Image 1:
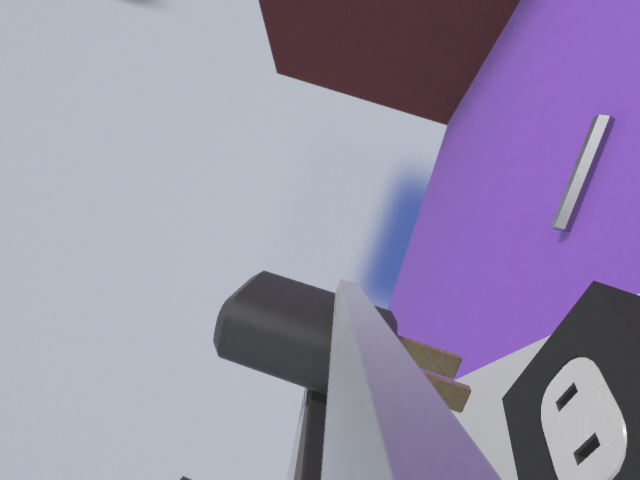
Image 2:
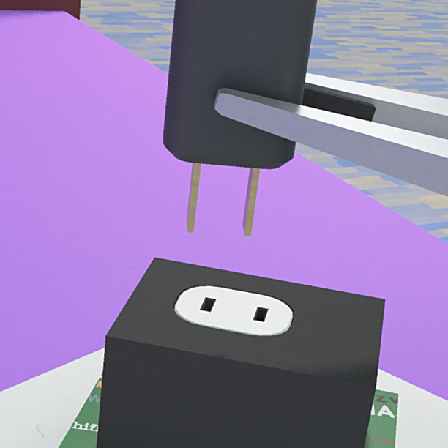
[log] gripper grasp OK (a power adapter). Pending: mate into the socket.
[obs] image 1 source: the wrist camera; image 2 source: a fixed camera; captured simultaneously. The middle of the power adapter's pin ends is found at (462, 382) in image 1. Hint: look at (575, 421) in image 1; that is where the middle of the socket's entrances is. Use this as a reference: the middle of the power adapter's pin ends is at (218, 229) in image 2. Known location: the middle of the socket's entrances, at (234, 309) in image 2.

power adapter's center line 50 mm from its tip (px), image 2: (245, 6)
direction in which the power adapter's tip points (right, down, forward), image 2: [-0.12, 0.88, 0.45]
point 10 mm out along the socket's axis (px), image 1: (528, 404)
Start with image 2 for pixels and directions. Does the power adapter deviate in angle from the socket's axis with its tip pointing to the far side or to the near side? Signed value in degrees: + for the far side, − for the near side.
+2.7
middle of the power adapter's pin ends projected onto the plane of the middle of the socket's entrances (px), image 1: (553, 416)
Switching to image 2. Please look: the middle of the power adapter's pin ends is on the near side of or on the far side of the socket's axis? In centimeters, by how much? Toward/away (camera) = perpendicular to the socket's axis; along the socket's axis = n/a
near side, 0.53 cm
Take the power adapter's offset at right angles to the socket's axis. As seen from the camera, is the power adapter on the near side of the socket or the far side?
near
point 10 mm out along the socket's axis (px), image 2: (239, 270)
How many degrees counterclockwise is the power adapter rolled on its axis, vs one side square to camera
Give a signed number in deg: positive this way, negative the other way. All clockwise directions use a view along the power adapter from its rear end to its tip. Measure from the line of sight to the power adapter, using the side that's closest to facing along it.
+5.8
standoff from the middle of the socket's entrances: 2.17 cm
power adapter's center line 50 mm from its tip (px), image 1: (266, 317)
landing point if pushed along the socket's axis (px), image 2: (207, 316)
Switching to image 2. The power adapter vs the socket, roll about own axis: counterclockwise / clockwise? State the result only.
counterclockwise
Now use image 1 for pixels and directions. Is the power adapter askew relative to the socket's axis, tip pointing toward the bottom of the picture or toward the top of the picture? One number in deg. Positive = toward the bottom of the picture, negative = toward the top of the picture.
-2.0
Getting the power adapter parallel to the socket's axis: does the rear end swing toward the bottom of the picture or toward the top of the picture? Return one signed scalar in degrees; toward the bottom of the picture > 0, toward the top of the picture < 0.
-2.0
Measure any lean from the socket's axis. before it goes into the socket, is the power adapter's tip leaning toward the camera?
yes
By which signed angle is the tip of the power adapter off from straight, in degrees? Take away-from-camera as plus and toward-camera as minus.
-1.7°
